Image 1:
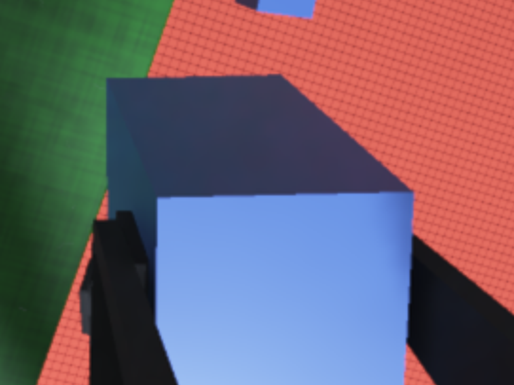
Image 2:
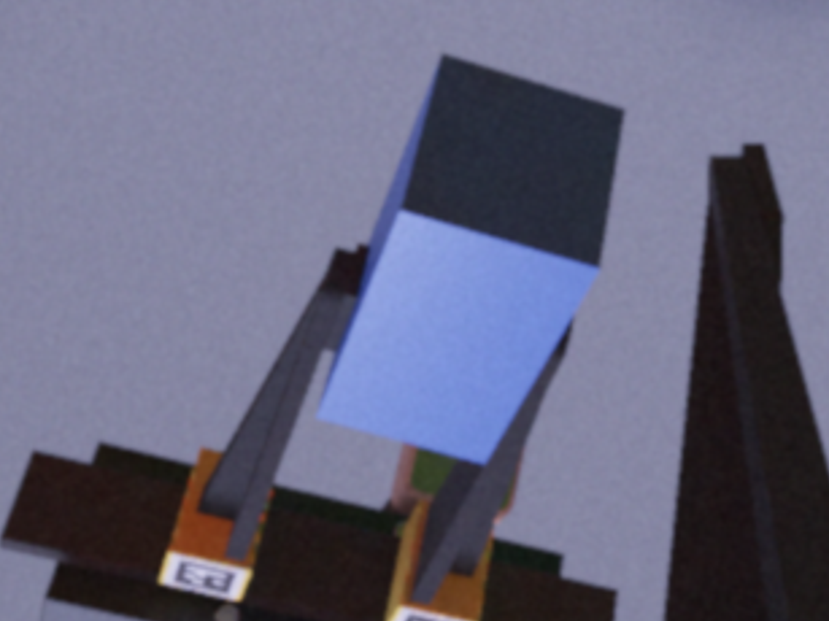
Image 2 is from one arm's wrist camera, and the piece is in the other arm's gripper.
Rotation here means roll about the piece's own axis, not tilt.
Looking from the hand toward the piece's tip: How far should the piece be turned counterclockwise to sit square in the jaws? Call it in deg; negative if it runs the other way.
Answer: -1
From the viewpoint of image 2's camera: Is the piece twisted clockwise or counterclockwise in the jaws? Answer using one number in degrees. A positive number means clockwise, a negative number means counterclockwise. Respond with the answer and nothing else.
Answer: 1
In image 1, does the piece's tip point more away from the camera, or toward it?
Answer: Away
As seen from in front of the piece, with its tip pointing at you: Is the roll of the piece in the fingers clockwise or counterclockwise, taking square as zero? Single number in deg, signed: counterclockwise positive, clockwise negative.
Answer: -1
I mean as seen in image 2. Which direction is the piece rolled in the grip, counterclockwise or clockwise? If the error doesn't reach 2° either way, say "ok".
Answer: ok
